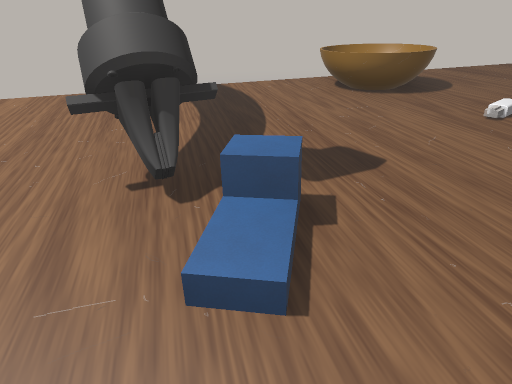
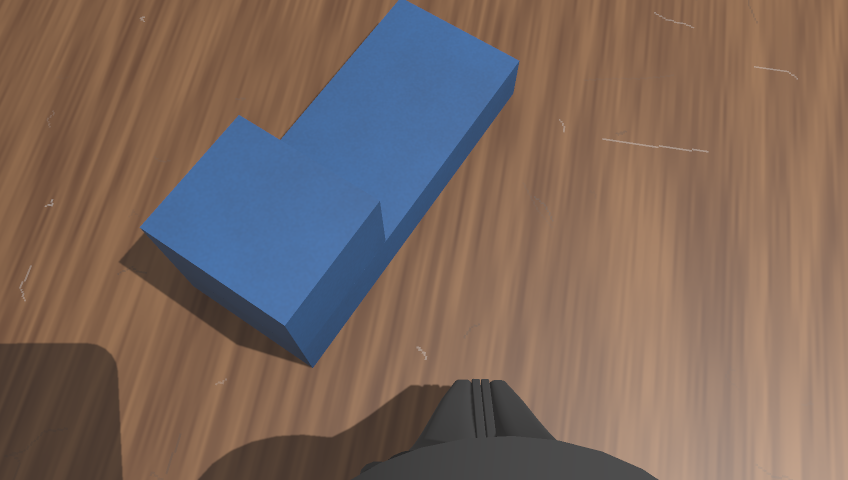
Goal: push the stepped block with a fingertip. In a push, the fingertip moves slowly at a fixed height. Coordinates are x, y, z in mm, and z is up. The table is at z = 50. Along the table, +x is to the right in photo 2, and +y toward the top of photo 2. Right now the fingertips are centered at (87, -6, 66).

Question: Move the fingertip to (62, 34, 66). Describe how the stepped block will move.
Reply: It slides along with almost no turn.
